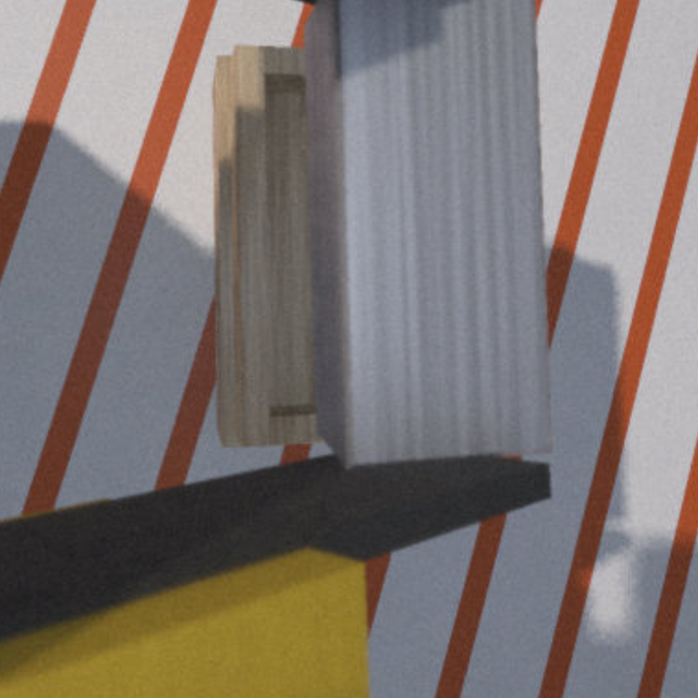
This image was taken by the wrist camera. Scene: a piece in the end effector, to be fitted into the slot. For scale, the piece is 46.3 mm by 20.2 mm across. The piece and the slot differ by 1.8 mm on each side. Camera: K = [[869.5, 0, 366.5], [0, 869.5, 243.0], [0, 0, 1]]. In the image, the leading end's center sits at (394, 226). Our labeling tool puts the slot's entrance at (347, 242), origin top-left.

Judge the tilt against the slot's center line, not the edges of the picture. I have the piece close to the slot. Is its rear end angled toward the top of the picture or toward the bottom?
Bottom
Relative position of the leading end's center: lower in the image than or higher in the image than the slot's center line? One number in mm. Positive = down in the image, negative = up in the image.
0
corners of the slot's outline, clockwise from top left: (263, 73), (420, 77), (430, 408), (269, 416)
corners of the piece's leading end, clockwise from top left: (307, 33), (465, 37), (478, 414), (320, 425)
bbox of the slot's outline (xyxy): [263, 73, 430, 416]
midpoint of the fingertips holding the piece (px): (450, 218)
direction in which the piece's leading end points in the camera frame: [-0.21, 0.03, 0.98]
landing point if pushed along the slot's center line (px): (350, 242)
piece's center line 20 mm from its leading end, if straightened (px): (444, 209)
